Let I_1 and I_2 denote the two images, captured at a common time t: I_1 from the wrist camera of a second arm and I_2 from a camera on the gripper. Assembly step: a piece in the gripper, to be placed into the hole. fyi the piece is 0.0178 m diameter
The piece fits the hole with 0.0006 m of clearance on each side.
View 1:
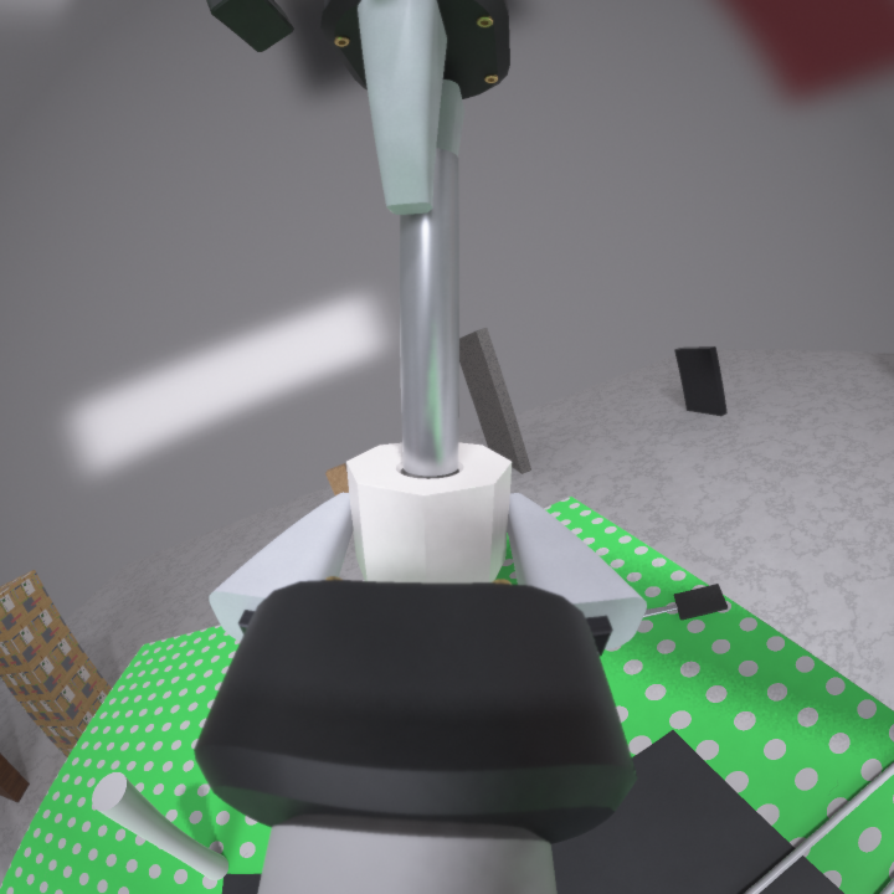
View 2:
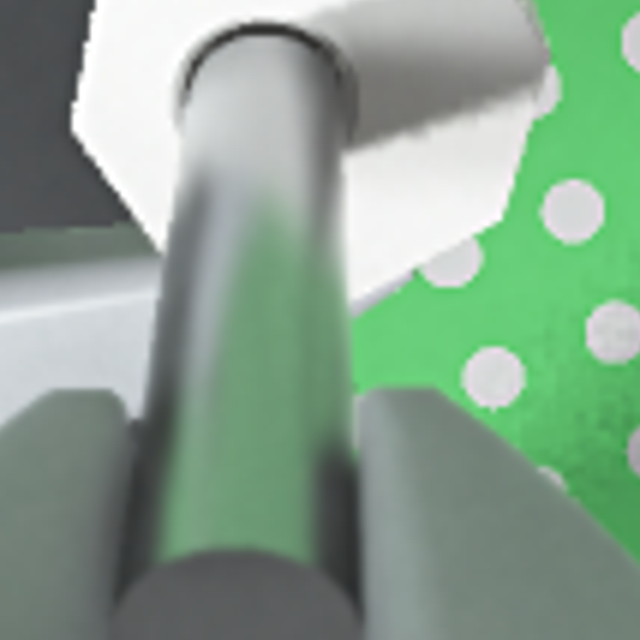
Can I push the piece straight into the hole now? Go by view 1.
Yes. It's lined up and straight, so push it straight in.
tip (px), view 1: (430,466)
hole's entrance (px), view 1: (429,466)
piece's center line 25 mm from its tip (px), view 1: (429,388)
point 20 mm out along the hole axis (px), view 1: (428,405)
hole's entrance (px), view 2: (265,103)
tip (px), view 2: (265,107)
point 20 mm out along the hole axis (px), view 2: (261,176)
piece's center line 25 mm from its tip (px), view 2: (259,200)
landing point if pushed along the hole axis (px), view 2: (265,106)
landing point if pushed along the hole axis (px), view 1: (430,466)
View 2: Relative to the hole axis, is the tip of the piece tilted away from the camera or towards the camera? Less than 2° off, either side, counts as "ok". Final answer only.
ok
